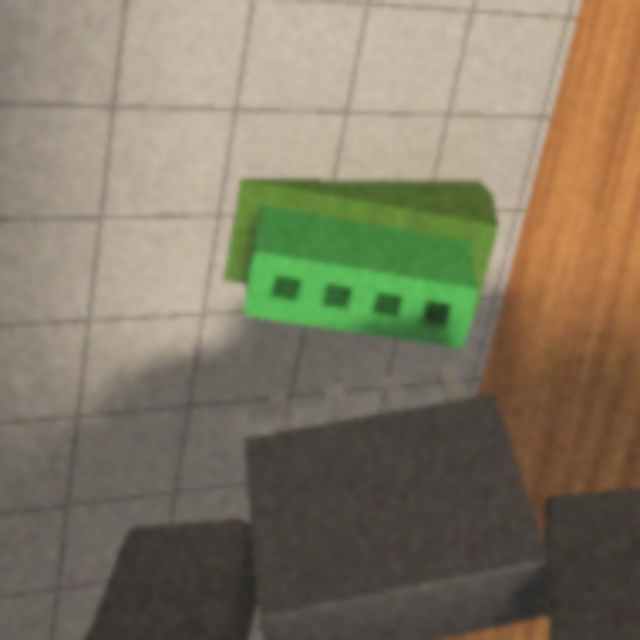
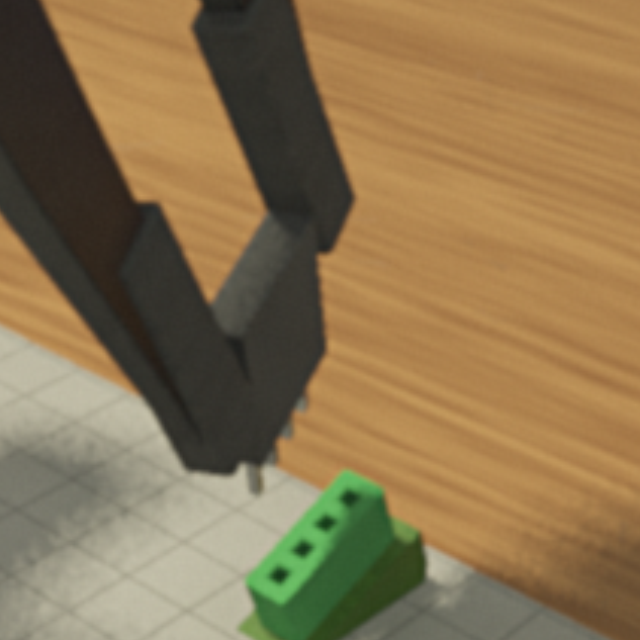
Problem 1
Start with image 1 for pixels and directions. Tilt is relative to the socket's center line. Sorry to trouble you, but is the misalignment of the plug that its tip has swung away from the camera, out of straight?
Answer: No
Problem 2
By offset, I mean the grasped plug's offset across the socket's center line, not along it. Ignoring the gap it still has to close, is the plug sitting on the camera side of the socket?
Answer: Yes
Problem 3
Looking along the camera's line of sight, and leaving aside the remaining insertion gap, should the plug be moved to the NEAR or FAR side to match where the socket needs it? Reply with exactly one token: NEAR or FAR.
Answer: FAR
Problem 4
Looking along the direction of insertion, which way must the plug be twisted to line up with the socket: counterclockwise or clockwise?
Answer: clockwise
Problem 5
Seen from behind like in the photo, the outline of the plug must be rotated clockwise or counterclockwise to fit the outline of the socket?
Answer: clockwise
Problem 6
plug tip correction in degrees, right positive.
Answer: 7
